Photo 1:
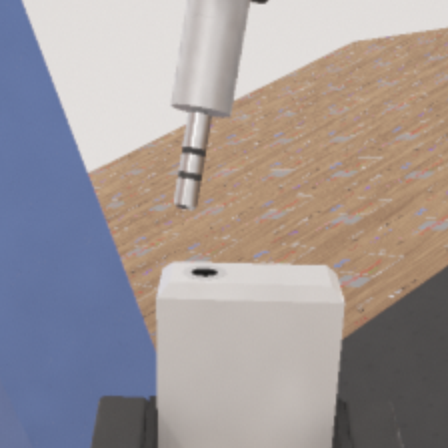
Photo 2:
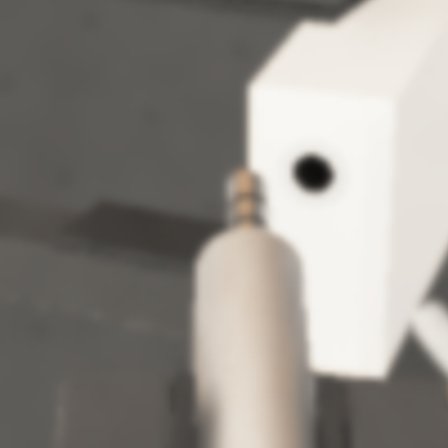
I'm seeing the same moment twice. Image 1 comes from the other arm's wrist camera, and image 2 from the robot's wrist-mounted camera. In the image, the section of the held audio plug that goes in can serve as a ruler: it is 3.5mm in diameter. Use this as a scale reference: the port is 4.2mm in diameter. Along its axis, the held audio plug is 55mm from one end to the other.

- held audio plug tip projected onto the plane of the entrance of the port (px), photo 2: [281, 139]
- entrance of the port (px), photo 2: [313, 173]
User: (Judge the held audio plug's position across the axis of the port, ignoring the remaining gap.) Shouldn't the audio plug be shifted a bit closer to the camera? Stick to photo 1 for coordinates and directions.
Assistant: No
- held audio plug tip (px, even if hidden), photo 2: [248, 183]
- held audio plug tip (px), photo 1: [184, 209]
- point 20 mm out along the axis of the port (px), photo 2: [251, 262]
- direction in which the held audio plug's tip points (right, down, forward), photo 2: [0.02, -0.62, 0.78]
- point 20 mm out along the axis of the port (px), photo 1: [206, 140]
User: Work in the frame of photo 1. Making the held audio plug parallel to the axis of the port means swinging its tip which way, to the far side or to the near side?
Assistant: far side
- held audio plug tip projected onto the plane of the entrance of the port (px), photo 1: [184, 278]
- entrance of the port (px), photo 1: [204, 272]
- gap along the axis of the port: 10.7 mm
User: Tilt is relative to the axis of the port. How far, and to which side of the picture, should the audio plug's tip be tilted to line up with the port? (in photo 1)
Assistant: 9.1° to the right
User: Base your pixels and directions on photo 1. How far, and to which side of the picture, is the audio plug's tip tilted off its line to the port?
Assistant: 9.1° to the left
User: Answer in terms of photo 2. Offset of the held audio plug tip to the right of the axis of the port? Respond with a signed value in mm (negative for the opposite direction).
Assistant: -3.1
